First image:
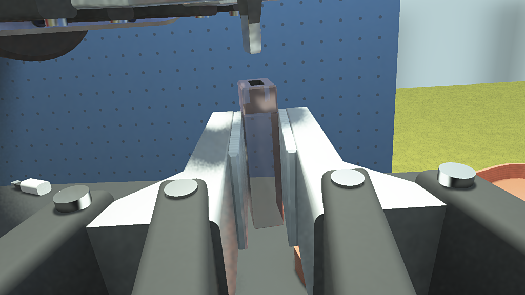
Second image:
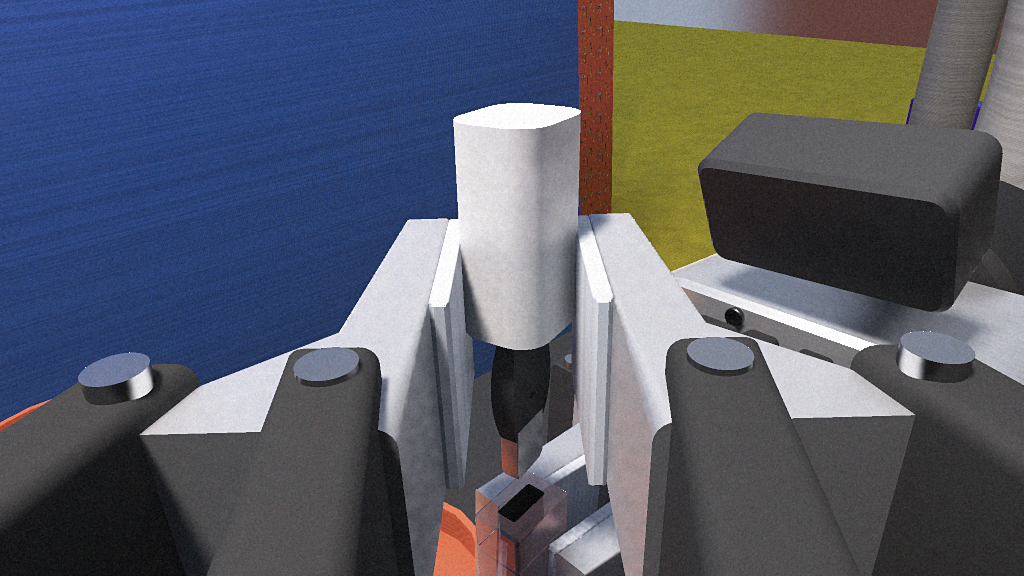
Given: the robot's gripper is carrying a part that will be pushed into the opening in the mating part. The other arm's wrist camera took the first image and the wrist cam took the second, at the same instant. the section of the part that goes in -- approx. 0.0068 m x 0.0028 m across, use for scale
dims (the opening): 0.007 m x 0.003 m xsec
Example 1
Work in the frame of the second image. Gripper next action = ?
Twist the part 8° clockwise, as seen from its back end. Then push it straight in.

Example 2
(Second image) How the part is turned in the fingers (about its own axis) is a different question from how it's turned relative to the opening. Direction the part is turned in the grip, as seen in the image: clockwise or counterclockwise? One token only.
clockwise

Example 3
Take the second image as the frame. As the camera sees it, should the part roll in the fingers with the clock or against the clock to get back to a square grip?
against the clock

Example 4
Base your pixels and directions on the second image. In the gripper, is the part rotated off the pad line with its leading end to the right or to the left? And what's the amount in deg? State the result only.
1° left

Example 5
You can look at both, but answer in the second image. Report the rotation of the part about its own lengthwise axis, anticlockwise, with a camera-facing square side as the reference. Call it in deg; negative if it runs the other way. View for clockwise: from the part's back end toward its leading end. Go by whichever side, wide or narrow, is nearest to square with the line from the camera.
-31
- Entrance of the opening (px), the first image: (255, 82)
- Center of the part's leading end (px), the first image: (252, 52)
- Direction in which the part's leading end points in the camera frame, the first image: [0.05, 0.92, 0.38]
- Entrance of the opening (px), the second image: (521, 502)
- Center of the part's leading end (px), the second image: (522, 464)
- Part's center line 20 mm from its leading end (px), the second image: (521, 340)
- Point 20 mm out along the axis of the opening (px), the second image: (517, 389)
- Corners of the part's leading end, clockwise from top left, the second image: (525, 450), (539, 456), (519, 479), (504, 473)
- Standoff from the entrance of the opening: 7 mm
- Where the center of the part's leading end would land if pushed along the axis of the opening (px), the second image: (523, 502)
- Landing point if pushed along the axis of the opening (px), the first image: (254, 82)
